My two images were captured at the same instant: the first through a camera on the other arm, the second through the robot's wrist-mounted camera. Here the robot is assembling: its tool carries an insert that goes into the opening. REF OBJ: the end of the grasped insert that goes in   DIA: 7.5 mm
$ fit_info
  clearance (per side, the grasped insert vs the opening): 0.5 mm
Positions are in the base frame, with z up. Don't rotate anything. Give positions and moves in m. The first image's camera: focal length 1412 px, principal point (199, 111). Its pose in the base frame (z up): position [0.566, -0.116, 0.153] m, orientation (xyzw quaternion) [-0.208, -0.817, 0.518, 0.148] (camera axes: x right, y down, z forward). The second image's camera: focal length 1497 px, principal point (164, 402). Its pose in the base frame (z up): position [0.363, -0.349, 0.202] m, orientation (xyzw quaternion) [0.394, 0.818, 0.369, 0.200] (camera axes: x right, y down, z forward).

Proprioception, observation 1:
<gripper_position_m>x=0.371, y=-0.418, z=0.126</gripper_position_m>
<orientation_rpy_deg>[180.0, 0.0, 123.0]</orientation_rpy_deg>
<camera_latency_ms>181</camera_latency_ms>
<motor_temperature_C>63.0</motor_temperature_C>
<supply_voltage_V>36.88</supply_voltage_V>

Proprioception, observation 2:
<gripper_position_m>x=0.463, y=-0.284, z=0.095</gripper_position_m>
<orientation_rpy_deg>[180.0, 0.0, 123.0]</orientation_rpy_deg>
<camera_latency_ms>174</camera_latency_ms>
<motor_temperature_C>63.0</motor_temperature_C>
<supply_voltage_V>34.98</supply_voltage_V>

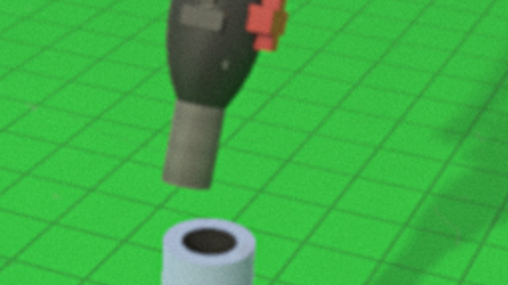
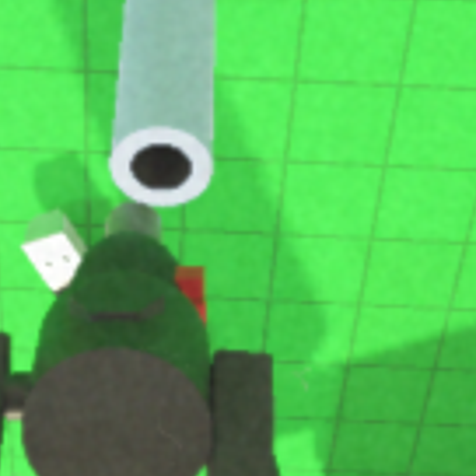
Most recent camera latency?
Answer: 174 ms
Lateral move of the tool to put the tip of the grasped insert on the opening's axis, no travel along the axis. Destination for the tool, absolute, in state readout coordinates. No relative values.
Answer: x=0.460, y=-0.283, z=0.095
